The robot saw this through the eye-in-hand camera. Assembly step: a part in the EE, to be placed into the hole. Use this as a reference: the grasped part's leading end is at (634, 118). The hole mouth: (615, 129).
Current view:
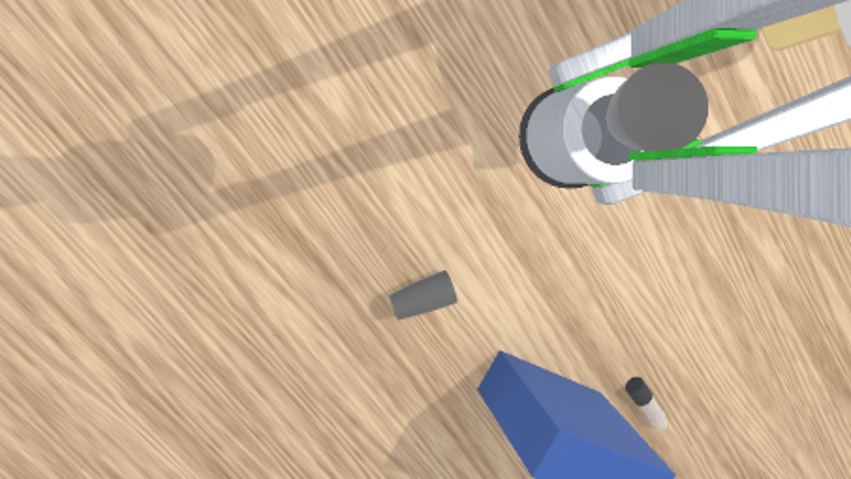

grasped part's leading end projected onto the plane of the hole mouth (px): (615, 121)
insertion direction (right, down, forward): [-0.23, 0.01, 0.97]
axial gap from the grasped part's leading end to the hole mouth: 10.9 mm
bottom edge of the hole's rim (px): (620, 164)
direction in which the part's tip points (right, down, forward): [0.01, -0.01, 1.00]
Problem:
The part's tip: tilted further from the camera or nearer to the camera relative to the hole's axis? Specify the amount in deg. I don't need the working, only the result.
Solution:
13.8 degrees further
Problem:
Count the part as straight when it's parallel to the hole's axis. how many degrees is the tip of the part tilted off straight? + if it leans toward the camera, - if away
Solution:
-13.8°
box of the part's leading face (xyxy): [606, 90, 662, 145]
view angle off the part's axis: 11.2 degrees
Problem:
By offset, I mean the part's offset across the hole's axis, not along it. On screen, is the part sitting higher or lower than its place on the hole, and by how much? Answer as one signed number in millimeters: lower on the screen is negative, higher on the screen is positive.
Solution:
+1.9 mm
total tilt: 14.0 degrees
